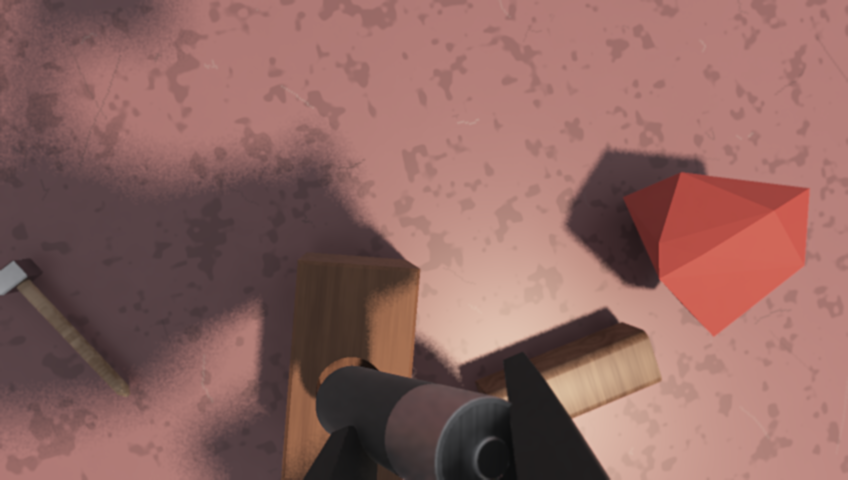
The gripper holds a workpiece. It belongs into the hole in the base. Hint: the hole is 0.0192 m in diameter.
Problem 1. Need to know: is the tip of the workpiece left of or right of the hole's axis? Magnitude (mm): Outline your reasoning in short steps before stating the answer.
Tip at (349, 401), hole at (350, 391)
Gap along the axis ≈ 11.7 mm
Pushed straight in, it lands at (349, 388)
Its miss has a component of 1.4 px left
Scale that way ≈ 3.65 px/mm
Offset = 1.4 / 3.65 = 0.4 mm
Answer: left, 0.4 mm

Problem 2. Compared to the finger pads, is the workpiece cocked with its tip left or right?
left

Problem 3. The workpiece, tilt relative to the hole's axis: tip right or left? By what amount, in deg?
left, 19 degrees

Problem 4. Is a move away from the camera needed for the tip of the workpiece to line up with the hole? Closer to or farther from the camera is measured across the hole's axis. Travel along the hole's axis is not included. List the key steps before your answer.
Tip at (349, 401), hole at (350, 391)
Gap along the axis ≈ 11.7 mm
Pushed straight in, it lands at (349, 388)
Its miss has a component of 3.3 px toward the camera
Scale that way ≈ 3.56 px/mm
Offset = 3.3 / 3.56 = 0.9 mm
Answer: yes

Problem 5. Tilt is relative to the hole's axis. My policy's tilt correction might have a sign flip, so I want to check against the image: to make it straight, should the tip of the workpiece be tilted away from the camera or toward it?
The tip should be tilted toward the camera.

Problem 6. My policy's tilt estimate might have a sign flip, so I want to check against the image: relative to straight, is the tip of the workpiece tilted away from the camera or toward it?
The tip is tilted away from the camera.
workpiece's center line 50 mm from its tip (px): (442, 438)
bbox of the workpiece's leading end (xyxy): [315, 365, 382, 438]
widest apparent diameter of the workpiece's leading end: 74 px
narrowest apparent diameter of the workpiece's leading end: 66 px
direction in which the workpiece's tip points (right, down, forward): [-0.45, 0.11, 0.89]
